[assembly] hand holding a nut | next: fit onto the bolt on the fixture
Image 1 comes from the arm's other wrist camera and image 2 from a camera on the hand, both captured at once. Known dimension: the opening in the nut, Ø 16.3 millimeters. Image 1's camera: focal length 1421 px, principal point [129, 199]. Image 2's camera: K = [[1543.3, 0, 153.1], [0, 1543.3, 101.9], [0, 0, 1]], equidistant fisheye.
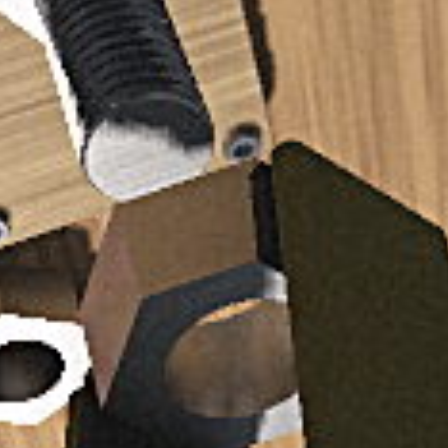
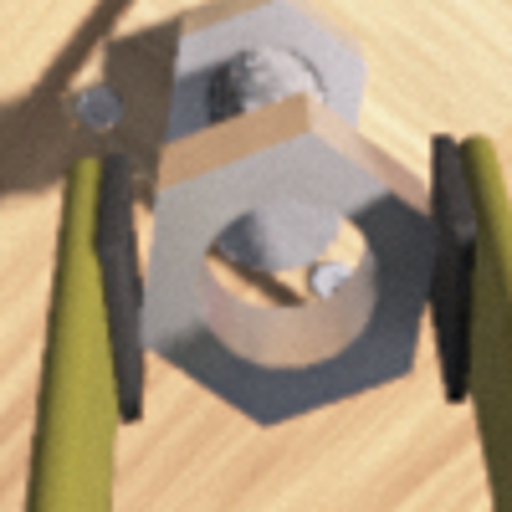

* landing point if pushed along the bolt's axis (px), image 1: [175, 165]
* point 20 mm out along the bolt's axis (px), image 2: [283, 280]
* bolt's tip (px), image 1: [149, 152]
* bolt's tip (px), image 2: [276, 209]
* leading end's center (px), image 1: [212, 266]
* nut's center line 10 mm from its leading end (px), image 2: [286, 271]
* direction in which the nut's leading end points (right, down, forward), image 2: [0.05, -0.28, 0.96]
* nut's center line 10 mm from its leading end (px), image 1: [237, 334]
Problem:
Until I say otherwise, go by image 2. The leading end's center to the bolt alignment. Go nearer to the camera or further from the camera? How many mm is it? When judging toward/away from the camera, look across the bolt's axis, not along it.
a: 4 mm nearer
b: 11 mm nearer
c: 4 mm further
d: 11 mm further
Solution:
c
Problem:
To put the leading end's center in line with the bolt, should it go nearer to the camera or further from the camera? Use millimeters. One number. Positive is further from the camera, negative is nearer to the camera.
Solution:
4
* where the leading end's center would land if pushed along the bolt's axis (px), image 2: [277, 176]
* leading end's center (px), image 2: [282, 232]
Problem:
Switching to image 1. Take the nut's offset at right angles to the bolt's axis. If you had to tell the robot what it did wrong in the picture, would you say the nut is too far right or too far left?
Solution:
I'd say it's too far right.
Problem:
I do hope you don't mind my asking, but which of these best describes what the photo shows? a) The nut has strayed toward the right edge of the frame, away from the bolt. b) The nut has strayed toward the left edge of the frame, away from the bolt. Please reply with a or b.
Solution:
a
